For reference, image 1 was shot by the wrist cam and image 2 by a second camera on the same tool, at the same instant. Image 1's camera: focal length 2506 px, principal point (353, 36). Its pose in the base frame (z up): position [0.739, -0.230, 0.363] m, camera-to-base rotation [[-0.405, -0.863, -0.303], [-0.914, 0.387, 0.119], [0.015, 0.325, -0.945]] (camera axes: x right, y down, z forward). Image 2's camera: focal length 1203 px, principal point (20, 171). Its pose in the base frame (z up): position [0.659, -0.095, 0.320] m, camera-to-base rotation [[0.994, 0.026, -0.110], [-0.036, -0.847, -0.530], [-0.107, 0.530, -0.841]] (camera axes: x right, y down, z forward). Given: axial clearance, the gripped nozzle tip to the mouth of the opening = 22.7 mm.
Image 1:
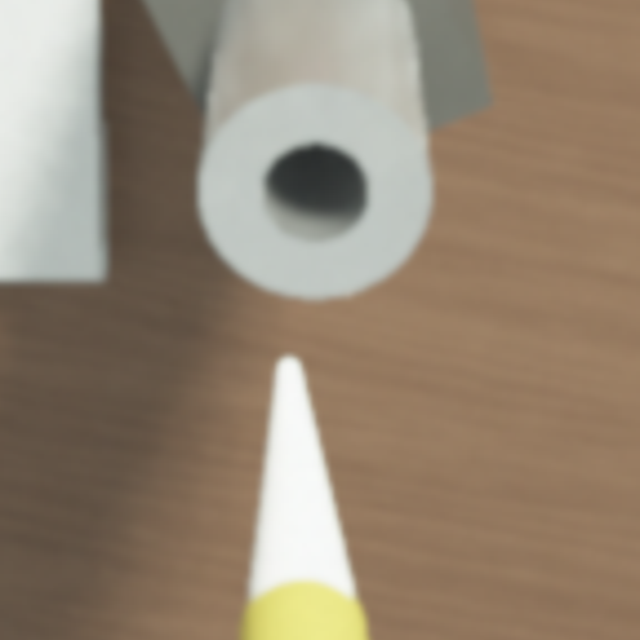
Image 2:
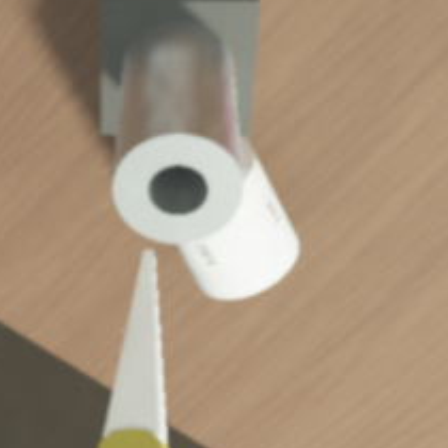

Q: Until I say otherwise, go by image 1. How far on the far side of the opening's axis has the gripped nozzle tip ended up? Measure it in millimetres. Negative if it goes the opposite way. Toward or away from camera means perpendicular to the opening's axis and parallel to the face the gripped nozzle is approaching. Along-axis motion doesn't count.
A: 5.6
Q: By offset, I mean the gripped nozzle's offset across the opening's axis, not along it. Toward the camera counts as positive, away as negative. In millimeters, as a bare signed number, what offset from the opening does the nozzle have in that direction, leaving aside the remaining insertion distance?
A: -5.6
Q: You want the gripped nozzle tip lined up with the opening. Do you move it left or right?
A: Right
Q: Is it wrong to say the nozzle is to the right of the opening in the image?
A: Yes
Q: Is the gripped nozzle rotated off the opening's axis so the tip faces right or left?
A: Left
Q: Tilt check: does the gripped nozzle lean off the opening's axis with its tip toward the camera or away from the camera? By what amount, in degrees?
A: Toward, 1 degree
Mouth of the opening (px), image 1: (315, 192)
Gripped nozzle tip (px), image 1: (288, 368)
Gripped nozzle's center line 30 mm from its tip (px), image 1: (299, 574)
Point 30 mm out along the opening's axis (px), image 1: (315, 345)
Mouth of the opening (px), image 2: (178, 190)
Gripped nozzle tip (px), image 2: (148, 253)
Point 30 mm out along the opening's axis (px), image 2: (178, 313)
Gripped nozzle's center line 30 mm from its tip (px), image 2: (136, 411)
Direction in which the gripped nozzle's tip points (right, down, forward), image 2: [0.13, -0.55, 0.82]
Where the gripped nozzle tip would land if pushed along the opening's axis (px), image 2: (151, 166)
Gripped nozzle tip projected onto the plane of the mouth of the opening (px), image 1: (290, 251)
